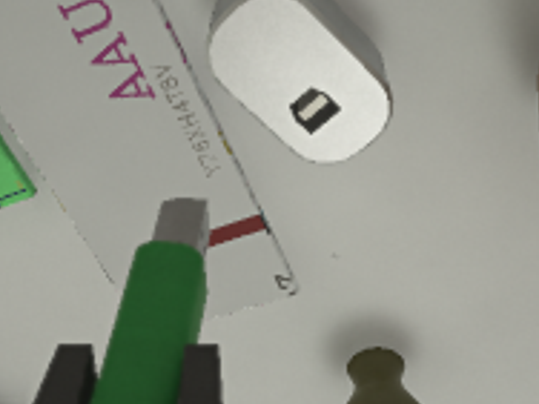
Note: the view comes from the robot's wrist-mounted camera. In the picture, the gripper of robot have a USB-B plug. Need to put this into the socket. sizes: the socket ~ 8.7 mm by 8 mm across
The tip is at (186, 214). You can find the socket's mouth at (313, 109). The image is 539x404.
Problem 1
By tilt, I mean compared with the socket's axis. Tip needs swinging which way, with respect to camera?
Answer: Away from the camera.

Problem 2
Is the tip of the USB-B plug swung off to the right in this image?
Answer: Yes.

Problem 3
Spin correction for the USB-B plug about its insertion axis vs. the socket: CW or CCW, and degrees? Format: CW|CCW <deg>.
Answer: CW 44.6

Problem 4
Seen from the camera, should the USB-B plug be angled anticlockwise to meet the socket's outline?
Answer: No
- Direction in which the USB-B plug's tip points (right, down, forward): [0.11, -0.71, 0.69]
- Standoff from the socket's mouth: 41 mm
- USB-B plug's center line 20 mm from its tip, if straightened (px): (170, 294)
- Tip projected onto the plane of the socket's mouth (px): (208, 102)
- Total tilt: 13.1°
